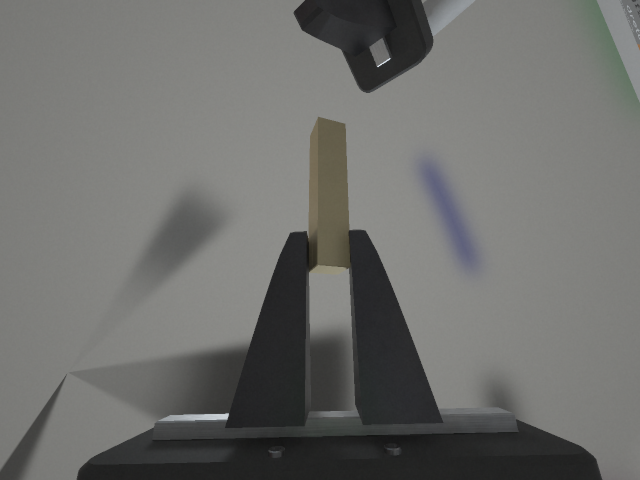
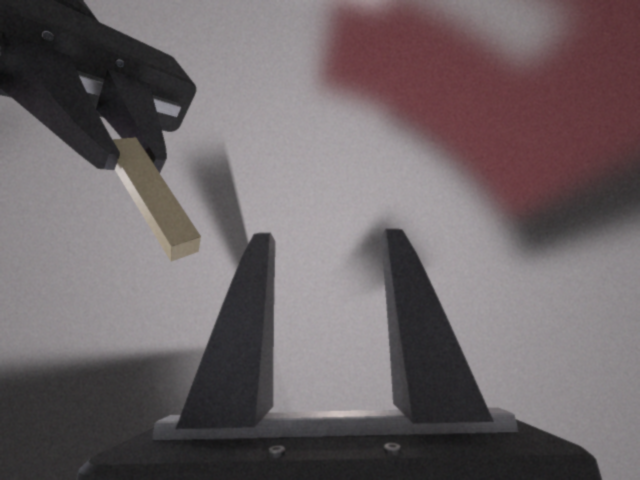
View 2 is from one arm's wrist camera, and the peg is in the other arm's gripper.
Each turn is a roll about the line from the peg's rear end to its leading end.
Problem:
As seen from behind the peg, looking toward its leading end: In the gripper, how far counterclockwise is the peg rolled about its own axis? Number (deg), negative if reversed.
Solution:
-20

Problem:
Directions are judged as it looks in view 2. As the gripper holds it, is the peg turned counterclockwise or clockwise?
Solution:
Counterclockwise

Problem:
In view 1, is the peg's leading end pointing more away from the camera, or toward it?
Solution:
Away

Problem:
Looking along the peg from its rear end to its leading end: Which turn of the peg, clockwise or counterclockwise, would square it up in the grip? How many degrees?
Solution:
Counterclockwise, 20 degrees

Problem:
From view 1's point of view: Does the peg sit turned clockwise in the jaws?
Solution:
Yes
